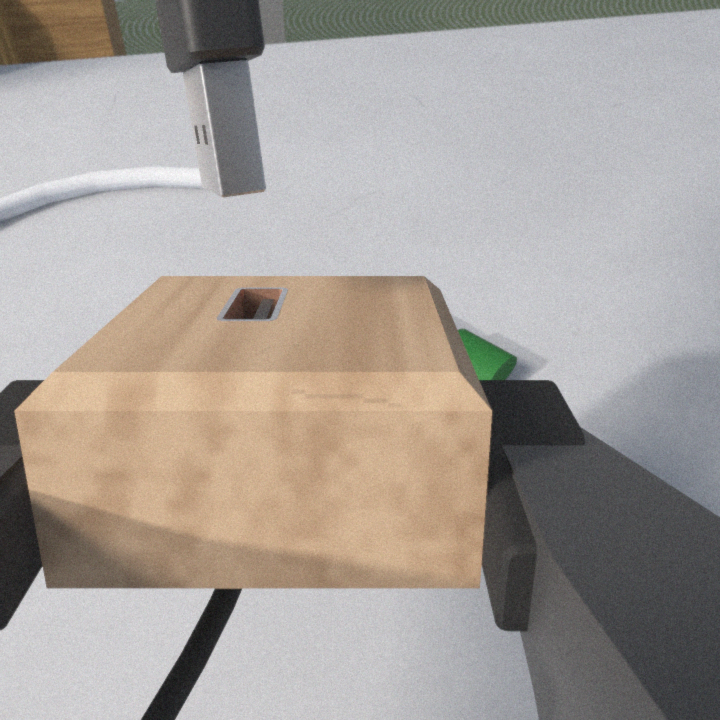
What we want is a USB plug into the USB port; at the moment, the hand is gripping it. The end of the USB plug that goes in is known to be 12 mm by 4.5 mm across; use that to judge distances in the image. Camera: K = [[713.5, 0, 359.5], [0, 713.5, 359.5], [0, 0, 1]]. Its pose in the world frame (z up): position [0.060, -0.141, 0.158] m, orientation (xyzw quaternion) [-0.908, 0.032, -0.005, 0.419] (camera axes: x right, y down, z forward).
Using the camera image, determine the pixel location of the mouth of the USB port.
(254, 303)
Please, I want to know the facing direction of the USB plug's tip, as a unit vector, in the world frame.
[0.06, -0.36, -0.93]
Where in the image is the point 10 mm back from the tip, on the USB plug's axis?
(216, 86)
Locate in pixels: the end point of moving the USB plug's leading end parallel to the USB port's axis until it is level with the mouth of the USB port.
(239, 303)
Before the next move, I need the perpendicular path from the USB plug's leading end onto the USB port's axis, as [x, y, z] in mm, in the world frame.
[1.7, -0.2, 0.0]
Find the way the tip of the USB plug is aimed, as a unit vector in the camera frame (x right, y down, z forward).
[0.10, 0.94, 0.34]
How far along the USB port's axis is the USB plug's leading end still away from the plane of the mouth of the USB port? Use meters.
0.0120 m
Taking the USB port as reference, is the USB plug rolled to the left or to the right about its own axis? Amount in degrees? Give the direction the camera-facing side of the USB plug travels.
right, 20°
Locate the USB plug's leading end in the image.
(232, 190)
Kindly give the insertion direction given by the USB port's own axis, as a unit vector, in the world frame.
[-0.04, -0.35, -0.94]
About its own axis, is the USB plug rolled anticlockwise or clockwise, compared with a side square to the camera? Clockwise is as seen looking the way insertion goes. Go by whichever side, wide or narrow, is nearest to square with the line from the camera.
anticlockwise
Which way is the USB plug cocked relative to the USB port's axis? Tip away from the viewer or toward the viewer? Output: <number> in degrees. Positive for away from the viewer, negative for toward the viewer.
-1
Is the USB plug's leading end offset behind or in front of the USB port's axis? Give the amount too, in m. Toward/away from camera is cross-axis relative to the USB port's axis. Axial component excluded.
behind, 0.0004 m
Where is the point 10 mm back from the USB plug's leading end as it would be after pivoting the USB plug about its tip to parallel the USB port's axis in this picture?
(226, 86)
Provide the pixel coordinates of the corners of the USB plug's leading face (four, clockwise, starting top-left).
(201, 189), (242, 183), (267, 191), (220, 198)
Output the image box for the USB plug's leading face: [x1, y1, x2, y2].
[201, 183, 267, 198]
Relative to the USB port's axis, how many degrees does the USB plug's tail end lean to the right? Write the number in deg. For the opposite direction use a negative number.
-6
